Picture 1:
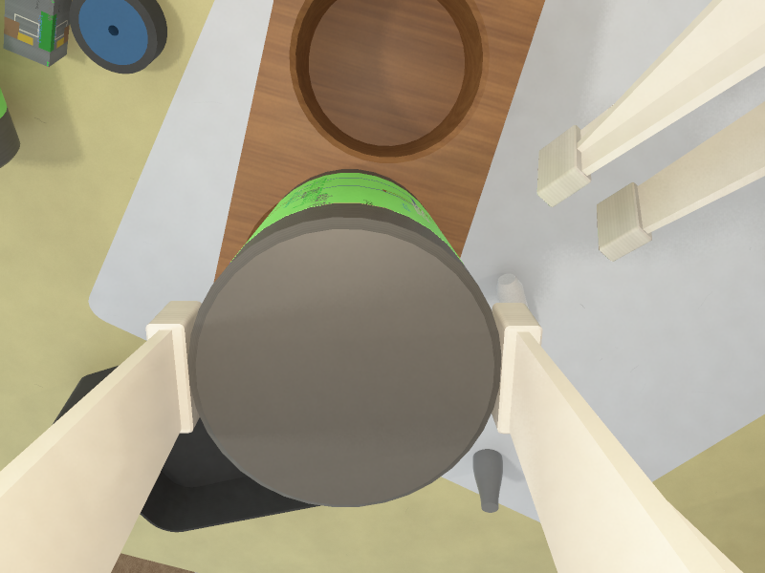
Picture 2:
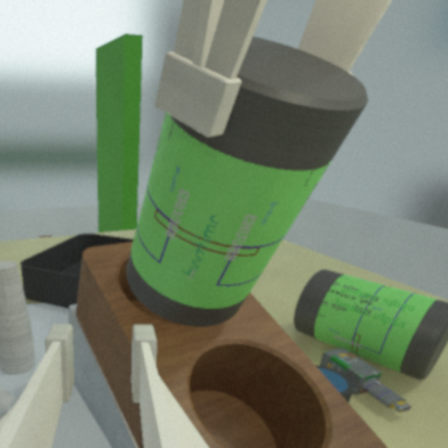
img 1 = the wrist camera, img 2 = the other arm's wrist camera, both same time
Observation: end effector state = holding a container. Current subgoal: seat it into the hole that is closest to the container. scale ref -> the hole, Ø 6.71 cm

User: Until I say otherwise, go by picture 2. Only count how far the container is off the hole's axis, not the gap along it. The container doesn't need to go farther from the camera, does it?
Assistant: Yes, it does.
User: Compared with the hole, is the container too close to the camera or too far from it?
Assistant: Too close
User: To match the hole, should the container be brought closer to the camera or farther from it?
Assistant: Farther
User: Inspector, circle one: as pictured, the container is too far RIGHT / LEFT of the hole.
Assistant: Right
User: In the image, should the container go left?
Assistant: Yes
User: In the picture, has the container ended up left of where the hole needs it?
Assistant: No
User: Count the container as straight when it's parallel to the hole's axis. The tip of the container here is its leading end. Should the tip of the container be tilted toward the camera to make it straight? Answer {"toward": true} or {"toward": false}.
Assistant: {"toward": true}
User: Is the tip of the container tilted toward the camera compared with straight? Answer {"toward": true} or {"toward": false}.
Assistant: {"toward": false}
